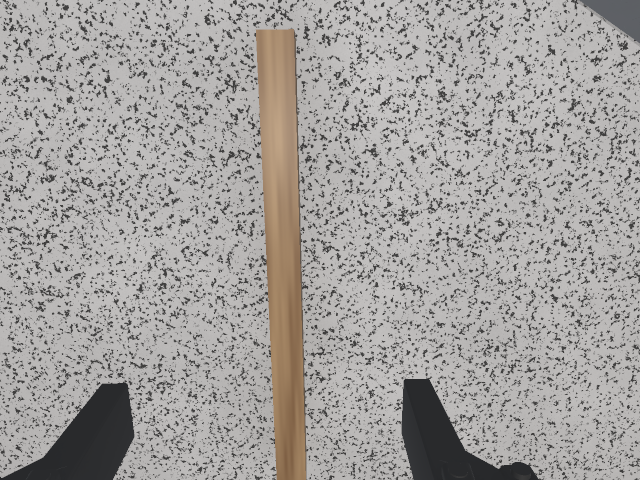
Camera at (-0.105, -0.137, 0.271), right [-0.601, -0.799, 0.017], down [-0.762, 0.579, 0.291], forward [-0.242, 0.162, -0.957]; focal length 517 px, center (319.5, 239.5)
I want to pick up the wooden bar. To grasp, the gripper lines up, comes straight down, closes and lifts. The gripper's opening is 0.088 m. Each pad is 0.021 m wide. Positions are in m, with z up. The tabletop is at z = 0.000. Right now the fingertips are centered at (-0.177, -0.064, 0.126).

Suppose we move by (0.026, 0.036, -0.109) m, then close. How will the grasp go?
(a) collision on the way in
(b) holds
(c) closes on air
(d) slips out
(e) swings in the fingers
a

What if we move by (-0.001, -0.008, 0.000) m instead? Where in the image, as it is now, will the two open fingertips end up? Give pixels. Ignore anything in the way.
(151, 399) and (424, 394)

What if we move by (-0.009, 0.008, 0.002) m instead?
(129, 445) and (399, 441)

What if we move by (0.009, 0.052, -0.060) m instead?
(76, 375) and (272, 372)

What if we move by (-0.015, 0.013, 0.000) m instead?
(133, 461) and (395, 456)

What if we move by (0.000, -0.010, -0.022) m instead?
(171, 359) and (414, 356)

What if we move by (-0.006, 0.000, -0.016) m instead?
(157, 395) and (404, 392)
